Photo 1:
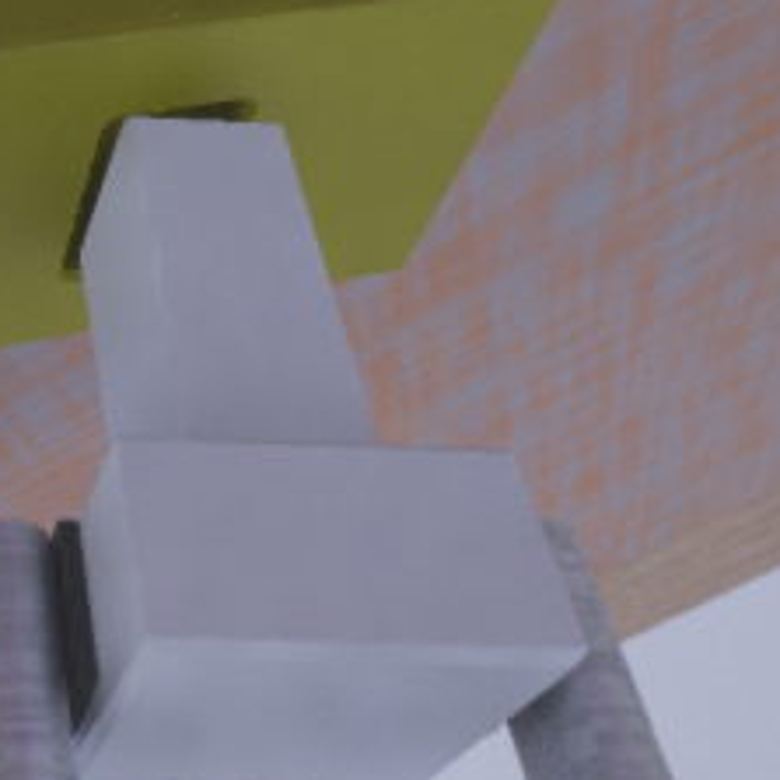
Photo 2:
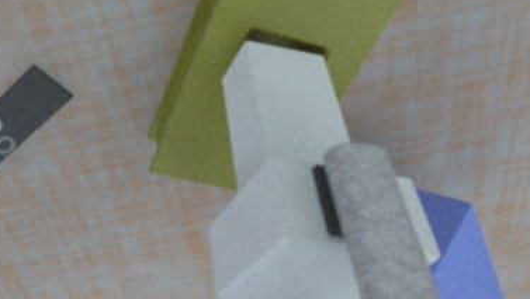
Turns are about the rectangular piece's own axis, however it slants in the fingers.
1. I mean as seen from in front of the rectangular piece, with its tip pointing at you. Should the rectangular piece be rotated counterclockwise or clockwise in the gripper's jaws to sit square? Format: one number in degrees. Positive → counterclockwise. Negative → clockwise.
-3.8

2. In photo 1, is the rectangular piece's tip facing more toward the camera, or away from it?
Away

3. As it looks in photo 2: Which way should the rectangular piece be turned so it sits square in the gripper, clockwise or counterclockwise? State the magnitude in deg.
Counterclockwise, 3.8 deg

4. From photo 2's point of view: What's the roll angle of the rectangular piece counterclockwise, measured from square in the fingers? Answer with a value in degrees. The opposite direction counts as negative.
-3.8
